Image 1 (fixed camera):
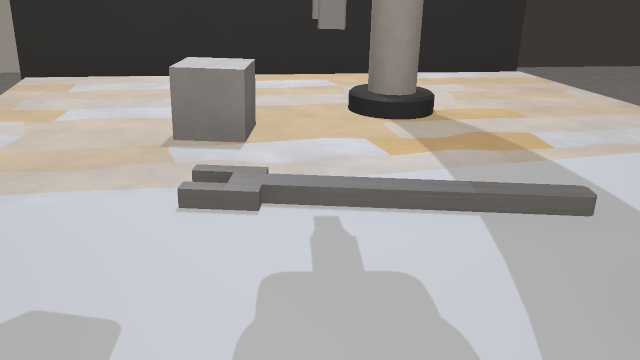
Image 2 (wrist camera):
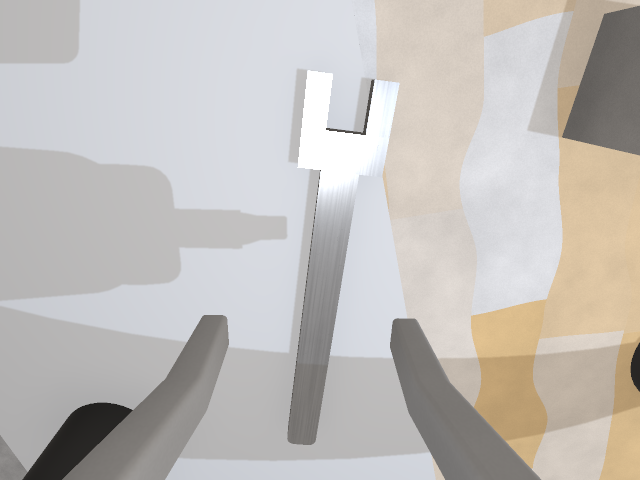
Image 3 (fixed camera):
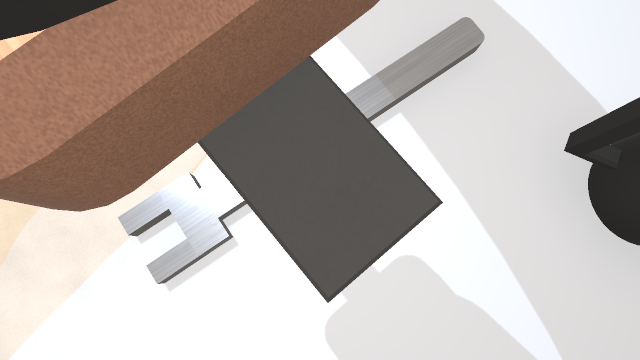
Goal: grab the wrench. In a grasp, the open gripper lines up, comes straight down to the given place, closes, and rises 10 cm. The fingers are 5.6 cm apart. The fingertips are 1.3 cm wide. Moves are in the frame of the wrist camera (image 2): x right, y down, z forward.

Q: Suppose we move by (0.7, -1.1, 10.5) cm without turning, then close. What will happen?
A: It's held firmly, and lifts cleanly.

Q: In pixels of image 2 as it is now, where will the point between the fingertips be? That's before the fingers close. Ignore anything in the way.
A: (326, 273)

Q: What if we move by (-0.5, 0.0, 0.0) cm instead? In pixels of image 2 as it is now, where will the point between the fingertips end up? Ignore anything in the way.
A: (294, 332)

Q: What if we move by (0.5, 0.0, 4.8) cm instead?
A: (323, 308)

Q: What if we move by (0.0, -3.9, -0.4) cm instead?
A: (309, 220)

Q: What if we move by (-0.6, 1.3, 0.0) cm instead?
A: (292, 371)

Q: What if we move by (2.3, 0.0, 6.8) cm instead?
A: (357, 301)

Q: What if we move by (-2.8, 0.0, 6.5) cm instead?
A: (258, 302)

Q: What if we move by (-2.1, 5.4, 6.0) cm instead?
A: (270, 412)

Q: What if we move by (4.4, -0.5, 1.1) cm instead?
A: (430, 312)
